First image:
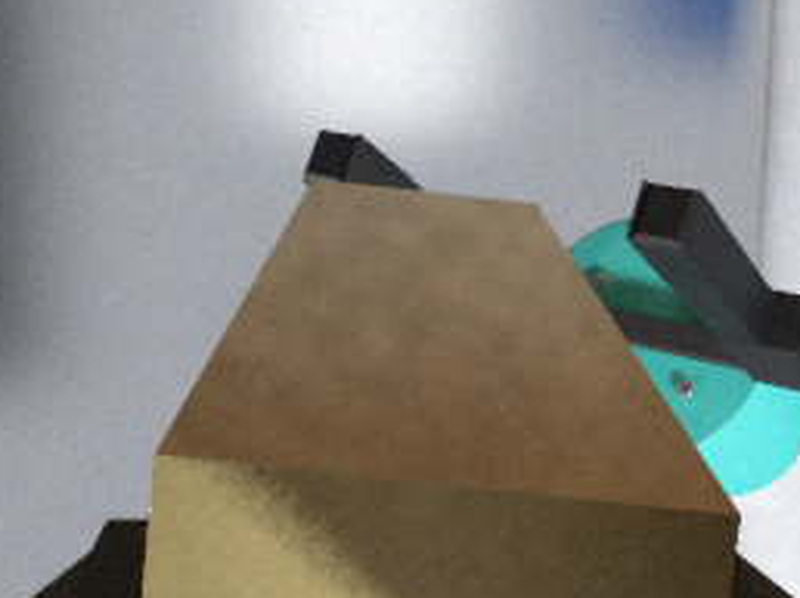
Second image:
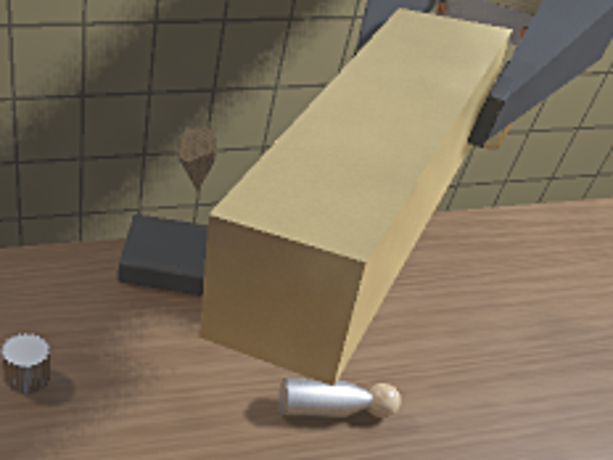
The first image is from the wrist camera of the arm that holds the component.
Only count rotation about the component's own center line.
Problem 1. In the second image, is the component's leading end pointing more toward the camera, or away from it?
Toward
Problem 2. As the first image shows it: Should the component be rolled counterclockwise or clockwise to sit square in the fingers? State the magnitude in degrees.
Counterclockwise, 6°
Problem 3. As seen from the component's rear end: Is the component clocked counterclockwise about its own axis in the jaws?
No
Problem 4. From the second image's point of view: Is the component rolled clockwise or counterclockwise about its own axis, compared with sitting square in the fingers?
Counterclockwise
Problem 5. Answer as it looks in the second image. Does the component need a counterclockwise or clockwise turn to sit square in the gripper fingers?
Clockwise
